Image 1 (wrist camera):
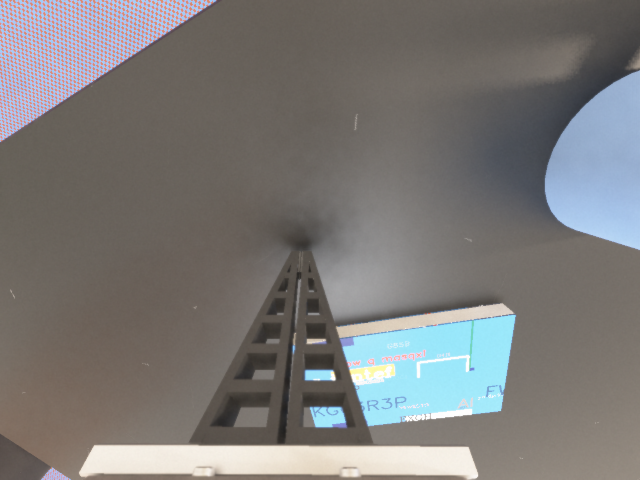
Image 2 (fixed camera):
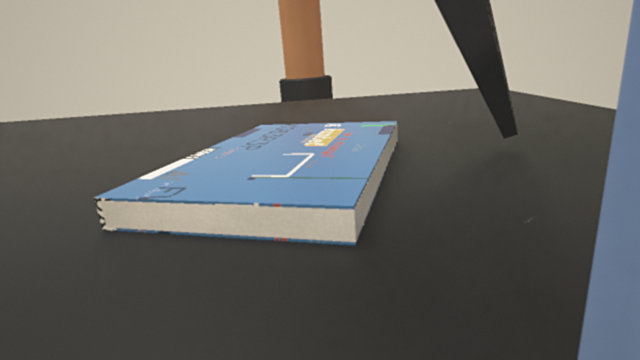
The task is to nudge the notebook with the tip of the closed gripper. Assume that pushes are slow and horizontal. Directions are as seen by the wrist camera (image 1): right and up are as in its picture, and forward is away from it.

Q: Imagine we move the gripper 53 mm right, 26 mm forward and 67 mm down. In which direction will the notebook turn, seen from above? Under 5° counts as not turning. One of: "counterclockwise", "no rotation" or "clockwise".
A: no rotation
